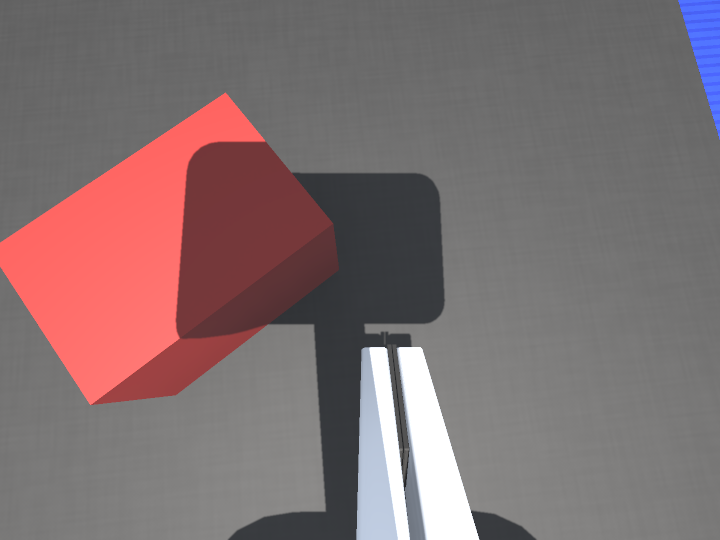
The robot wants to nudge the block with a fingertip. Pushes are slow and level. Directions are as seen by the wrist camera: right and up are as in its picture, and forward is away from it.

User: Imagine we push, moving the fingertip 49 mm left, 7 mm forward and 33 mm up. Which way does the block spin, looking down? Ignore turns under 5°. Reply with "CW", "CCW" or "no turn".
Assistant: CCW

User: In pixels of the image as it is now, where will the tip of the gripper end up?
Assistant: (214, 237)

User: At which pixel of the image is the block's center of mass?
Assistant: (197, 261)

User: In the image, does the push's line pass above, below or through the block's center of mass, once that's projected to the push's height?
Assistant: Above it
